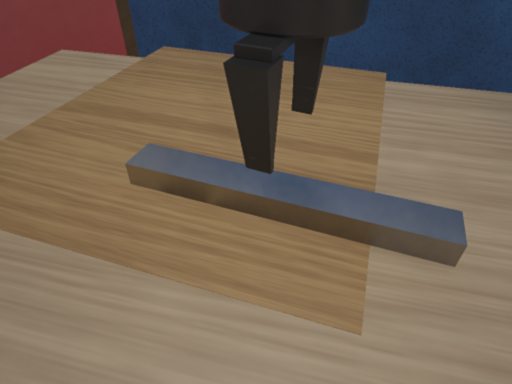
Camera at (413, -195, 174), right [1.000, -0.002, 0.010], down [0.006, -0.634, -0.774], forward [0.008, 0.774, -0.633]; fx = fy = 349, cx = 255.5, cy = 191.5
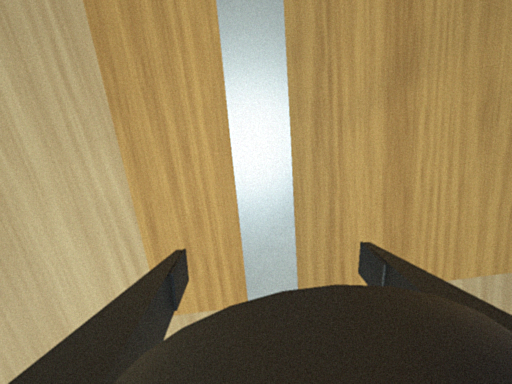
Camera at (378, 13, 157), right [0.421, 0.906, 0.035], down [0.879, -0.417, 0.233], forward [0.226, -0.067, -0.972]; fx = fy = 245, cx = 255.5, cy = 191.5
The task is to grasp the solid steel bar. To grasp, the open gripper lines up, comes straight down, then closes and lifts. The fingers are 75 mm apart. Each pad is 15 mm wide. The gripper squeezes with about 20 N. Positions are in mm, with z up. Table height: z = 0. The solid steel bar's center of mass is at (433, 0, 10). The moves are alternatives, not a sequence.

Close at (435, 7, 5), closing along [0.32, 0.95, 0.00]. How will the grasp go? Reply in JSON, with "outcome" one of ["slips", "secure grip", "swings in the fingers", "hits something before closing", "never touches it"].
{"outcome": "secure grip"}

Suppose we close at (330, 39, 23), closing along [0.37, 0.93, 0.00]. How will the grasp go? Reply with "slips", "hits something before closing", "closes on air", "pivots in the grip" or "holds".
closes on air

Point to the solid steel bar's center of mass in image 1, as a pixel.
(279, 196)

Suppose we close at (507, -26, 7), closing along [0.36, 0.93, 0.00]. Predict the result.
It swings in the fingers, since they grip too far from its center of mass.

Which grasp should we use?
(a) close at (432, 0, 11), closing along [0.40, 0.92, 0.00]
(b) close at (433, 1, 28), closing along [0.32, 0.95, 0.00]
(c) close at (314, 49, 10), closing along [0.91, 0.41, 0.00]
(a)
